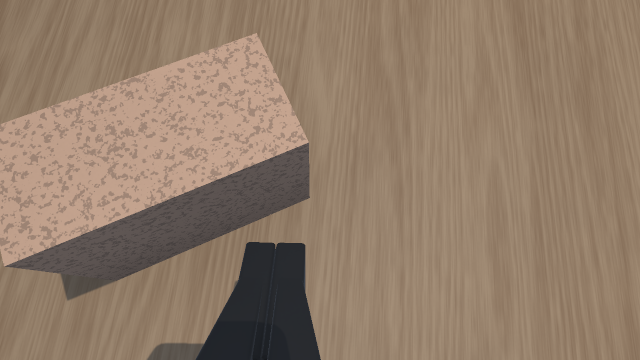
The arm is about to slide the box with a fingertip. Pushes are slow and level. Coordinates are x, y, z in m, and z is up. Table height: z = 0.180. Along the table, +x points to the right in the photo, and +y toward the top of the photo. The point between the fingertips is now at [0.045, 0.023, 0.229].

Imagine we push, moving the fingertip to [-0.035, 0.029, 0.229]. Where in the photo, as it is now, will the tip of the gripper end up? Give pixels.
[0, 243]

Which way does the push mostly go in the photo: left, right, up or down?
left

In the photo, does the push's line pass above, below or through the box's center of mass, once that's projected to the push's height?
Below it

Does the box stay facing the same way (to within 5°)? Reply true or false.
false

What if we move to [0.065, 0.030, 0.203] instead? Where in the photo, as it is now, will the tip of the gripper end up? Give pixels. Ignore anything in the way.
[339, 253]

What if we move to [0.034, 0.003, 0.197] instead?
[251, 332]

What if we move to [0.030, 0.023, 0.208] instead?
[238, 272]
